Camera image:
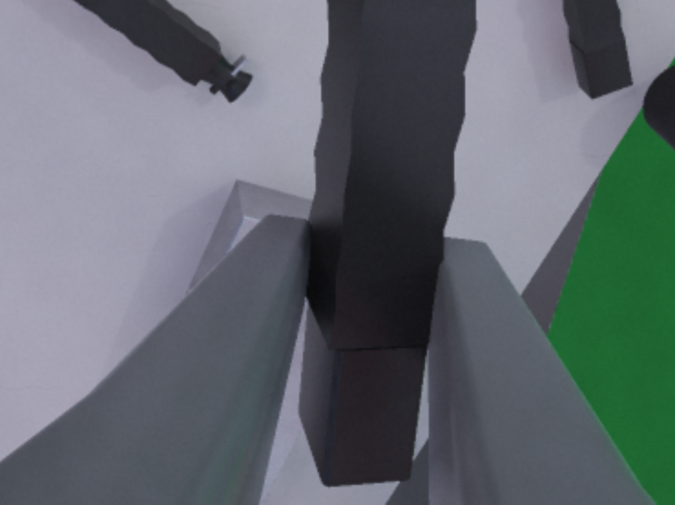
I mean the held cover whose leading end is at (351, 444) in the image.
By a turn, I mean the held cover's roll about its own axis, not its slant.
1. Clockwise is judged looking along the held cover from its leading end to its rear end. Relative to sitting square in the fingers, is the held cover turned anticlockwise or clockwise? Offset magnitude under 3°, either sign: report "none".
Clockwise
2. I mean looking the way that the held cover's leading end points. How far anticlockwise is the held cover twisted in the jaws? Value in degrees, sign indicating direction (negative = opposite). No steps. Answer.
20
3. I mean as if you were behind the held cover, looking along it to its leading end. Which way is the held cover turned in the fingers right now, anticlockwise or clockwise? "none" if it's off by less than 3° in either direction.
Anticlockwise
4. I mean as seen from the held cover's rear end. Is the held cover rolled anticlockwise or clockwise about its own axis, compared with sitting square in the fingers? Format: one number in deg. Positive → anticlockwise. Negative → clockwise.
20
